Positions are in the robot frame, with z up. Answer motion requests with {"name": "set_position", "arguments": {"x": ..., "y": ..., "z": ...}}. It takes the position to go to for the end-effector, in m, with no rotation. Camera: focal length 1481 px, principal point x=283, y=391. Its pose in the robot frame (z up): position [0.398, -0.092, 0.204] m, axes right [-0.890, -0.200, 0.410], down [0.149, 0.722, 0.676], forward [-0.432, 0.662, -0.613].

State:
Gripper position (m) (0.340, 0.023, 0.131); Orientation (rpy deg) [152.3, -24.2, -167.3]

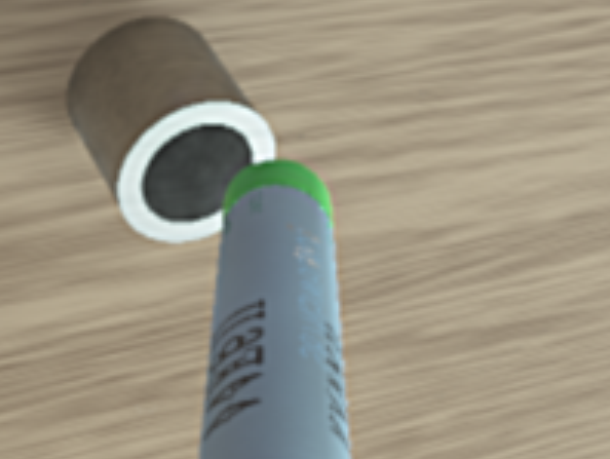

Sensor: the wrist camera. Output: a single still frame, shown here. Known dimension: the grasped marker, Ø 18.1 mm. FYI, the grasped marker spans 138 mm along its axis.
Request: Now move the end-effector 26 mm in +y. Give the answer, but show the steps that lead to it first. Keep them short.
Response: Now at (0.340, 0.023, 0.131)
Move by (0.000, 0.026, 0.000)
x: 0.340 + 0.000 = 0.340
y: 0.023 + 0.026 = 0.049
z: 0.131 + 0.000 = 0.131
=> {"name": "set_position", "arguments": {"x": 0.340, "y": 0.049, "z": 0.131}}
